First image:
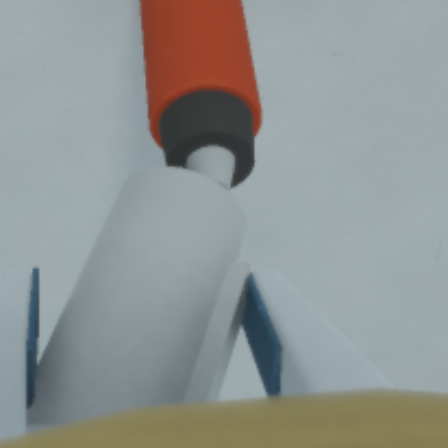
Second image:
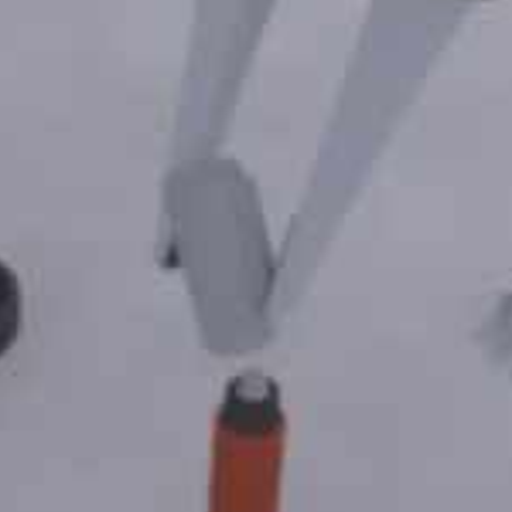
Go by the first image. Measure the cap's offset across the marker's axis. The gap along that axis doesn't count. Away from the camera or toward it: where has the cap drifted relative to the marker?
Toward it
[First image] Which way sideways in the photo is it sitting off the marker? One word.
left
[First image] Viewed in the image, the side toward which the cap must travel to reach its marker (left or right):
Right
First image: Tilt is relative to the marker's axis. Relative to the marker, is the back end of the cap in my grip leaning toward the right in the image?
No
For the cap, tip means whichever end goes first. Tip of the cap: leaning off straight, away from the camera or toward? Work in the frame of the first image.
Away
